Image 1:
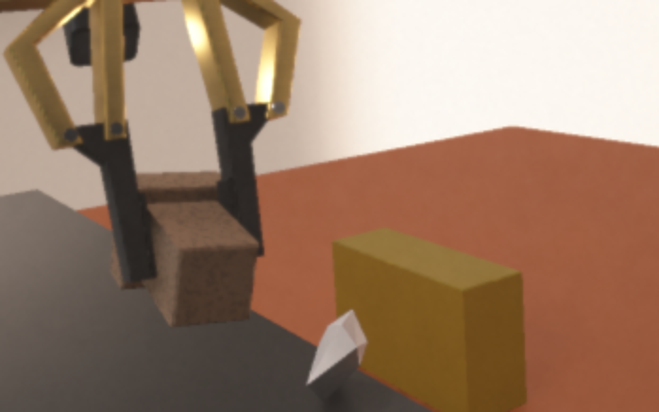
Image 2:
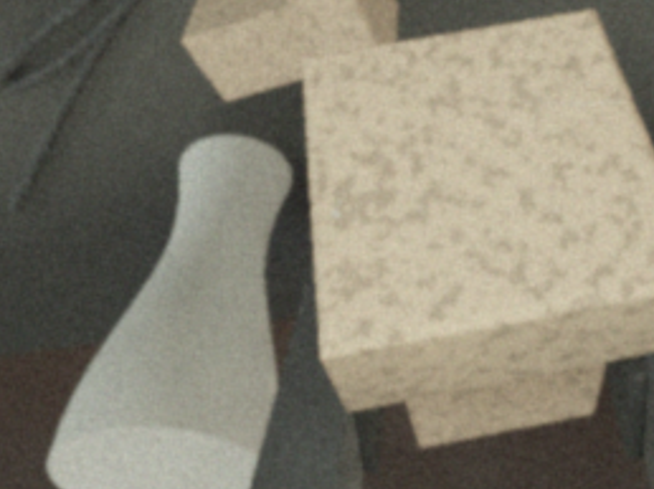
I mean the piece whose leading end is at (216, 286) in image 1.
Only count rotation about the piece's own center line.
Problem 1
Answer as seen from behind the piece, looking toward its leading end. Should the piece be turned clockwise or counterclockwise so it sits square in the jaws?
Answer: clockwise
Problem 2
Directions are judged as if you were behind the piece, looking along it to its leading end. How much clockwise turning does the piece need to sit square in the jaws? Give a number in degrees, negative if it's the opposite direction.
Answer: 7.6
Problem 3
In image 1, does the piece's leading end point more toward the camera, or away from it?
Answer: toward
